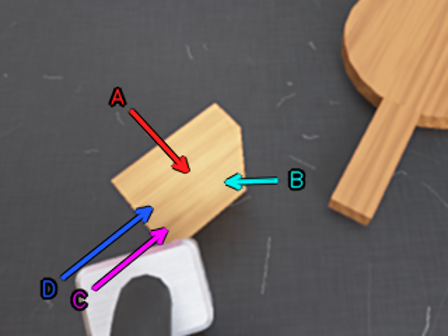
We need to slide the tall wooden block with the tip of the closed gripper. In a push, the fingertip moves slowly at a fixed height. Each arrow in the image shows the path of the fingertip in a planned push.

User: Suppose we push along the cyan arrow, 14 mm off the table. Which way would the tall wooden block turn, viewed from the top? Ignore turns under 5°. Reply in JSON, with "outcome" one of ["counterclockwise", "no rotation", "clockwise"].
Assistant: {"outcome": "counterclockwise"}
